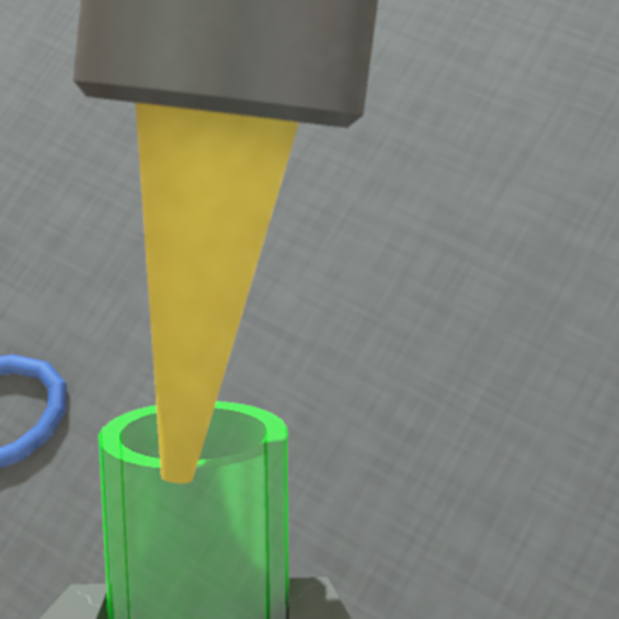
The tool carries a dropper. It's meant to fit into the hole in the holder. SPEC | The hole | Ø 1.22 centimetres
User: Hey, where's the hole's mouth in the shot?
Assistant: (193, 432)

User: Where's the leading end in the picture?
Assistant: (177, 478)

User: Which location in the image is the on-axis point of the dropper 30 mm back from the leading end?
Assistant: (222, 68)

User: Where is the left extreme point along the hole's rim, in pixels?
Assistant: (119, 435)

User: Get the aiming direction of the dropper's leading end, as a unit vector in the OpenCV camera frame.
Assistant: [-0.12, 0.98, 0.14]

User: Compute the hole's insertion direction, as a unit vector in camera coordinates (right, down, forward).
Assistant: [0.01, 0.97, 0.24]

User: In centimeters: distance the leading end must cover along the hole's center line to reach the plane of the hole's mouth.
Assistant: 0.03 cm

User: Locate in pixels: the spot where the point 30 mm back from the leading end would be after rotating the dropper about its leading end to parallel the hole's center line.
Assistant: (162, 65)

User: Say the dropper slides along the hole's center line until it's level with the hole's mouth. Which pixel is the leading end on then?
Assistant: (177, 482)

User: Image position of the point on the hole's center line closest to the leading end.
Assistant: (193, 428)

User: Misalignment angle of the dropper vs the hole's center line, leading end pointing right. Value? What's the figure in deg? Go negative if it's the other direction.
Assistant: -8

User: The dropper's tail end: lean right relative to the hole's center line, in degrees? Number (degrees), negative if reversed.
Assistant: +8

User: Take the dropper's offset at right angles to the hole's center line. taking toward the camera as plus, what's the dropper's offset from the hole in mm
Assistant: +10.2 mm

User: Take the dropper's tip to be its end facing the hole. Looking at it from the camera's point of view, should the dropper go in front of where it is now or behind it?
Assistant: behind

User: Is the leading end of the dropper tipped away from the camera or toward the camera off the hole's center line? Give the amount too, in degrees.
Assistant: toward, 5°

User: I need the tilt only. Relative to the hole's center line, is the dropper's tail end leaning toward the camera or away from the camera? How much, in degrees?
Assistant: away, 5°
